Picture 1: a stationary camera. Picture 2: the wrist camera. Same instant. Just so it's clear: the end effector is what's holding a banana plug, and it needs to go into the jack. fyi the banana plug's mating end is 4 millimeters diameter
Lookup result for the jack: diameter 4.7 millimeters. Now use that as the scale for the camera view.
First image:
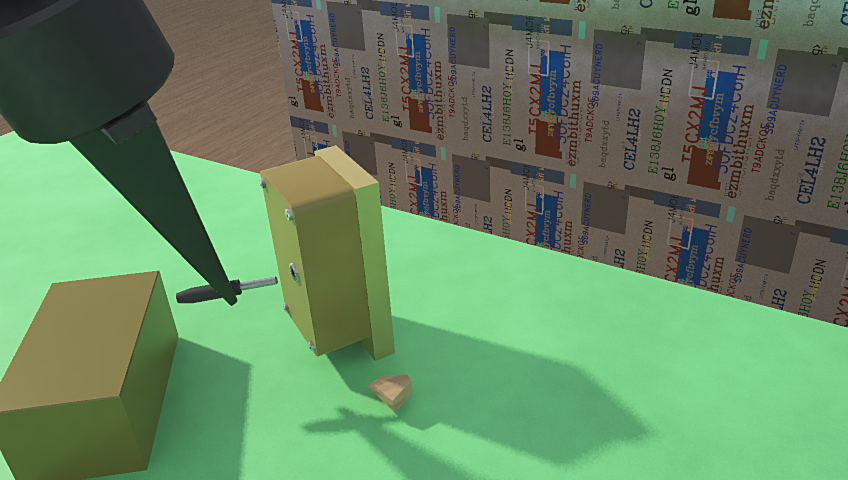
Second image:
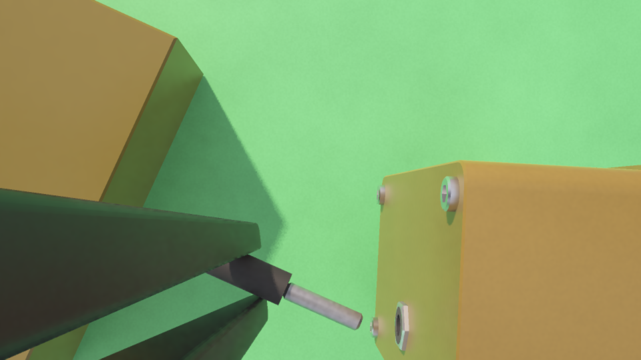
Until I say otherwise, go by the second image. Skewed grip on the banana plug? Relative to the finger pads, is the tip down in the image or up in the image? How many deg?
Down, 30°

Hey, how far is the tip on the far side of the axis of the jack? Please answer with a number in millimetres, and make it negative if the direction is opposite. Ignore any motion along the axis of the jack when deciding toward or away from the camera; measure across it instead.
+0.9

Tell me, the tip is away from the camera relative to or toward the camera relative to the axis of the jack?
Away

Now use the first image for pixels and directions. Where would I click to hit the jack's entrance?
[293, 273]

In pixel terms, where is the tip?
[277, 280]

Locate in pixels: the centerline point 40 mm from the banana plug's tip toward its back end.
[193, 295]

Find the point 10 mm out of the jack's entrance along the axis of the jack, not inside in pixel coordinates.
[273, 279]

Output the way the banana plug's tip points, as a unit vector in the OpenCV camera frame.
[0.98, -0.18, 0.06]

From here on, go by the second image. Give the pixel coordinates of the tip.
[360, 323]

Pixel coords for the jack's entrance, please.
[398, 325]

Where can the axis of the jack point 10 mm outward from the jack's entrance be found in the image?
[352, 323]

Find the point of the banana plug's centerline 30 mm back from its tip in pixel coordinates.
[235, 267]

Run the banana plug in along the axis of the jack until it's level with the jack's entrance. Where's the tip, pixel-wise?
[397, 324]

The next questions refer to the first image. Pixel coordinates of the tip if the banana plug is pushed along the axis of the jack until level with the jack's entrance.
[293, 274]
